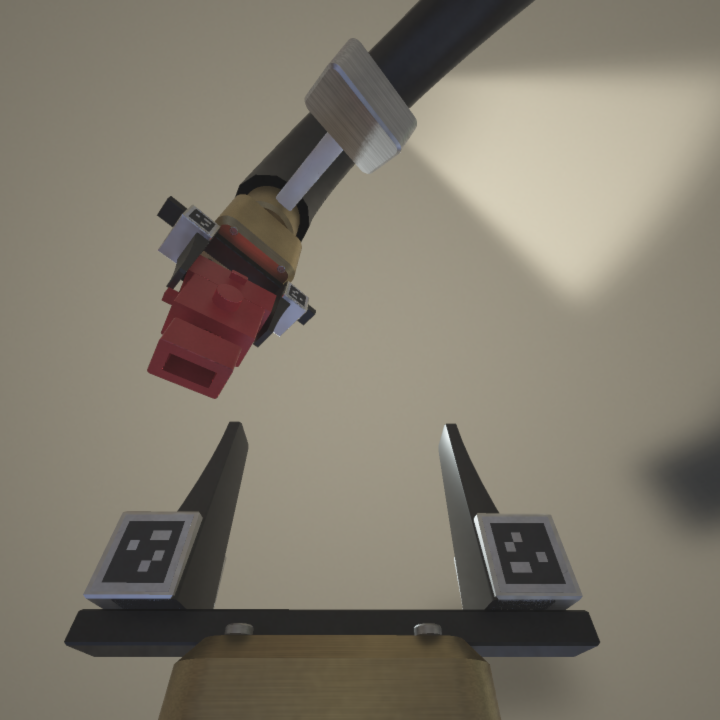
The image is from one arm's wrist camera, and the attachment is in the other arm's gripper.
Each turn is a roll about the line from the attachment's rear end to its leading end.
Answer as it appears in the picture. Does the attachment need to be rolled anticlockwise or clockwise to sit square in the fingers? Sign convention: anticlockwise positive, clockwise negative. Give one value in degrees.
-11
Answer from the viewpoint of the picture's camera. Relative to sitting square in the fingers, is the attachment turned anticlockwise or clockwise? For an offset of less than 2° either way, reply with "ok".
Anticlockwise
